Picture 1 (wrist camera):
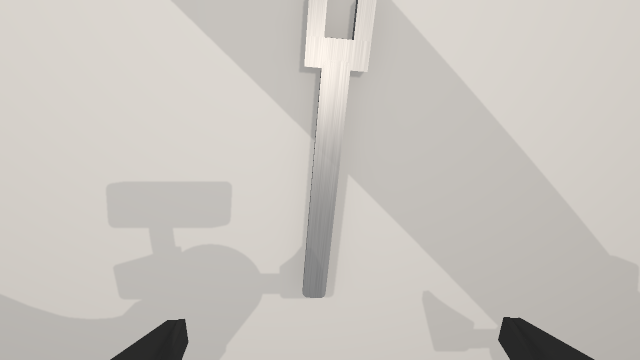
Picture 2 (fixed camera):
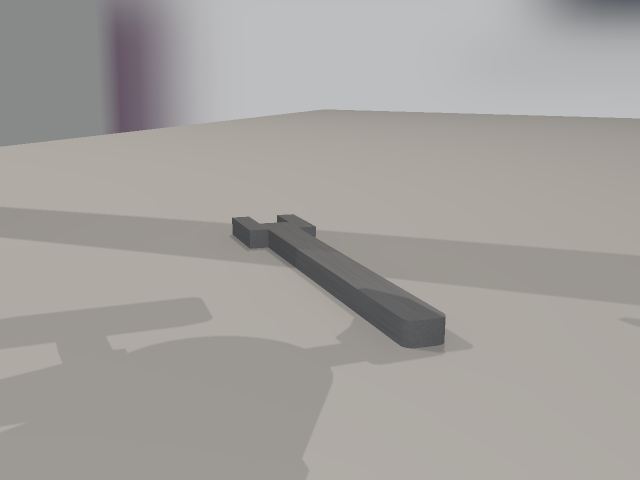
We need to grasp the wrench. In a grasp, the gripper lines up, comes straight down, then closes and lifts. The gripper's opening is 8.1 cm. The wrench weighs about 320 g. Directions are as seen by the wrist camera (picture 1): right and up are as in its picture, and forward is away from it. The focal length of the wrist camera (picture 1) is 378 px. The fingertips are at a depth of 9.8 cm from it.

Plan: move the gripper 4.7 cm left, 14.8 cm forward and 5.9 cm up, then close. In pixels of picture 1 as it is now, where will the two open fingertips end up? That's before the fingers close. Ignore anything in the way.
(194, 148) and (319, 149)

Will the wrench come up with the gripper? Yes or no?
No

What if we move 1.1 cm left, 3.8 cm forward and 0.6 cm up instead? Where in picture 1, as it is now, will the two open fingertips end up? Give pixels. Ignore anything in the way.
(195, 269) and (420, 269)

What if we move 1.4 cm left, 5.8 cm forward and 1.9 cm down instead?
(203, 319) and (399, 318)

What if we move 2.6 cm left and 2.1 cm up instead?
(86, 247) and (401, 247)

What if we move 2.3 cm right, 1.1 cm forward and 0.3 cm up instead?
(283, 304) and (561, 302)
